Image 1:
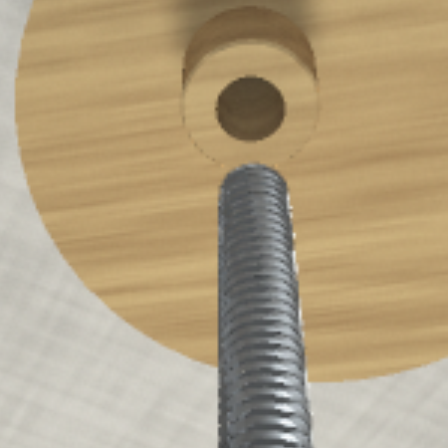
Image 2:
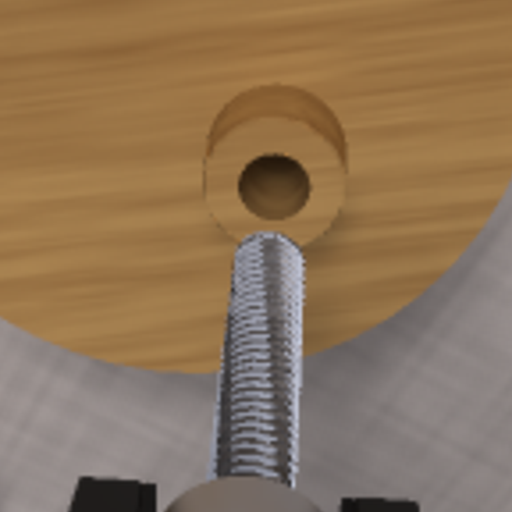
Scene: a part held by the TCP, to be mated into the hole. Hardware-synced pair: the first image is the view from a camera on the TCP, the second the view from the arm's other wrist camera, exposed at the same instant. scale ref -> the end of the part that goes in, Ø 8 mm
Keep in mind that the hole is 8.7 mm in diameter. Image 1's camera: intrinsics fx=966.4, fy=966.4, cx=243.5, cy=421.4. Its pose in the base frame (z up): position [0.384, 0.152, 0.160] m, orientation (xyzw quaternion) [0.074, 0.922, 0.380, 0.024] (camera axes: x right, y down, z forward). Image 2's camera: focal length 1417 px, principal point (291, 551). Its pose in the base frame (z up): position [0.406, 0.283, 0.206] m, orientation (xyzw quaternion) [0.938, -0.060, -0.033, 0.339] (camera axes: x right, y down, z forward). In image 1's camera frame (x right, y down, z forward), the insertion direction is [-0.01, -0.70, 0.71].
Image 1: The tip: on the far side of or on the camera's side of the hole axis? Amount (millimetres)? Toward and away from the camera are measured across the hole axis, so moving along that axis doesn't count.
0 mm
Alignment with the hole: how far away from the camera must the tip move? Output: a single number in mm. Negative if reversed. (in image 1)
0
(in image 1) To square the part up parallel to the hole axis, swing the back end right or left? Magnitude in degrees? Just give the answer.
0°
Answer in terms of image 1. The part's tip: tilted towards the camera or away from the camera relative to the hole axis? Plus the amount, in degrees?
0°
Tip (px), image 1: (253, 193)
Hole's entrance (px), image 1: (250, 110)
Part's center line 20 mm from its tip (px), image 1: (259, 303)
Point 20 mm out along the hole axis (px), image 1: (253, 196)
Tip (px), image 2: (269, 260)
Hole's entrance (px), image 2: (274, 187)
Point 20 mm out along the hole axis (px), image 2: (269, 268)
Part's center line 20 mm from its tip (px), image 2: (261, 359)
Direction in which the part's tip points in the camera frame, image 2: [0.03, -0.65, 0.76]
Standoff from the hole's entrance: 19 mm
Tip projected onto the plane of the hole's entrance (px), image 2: (274, 185)
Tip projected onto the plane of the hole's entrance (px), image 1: (250, 112)
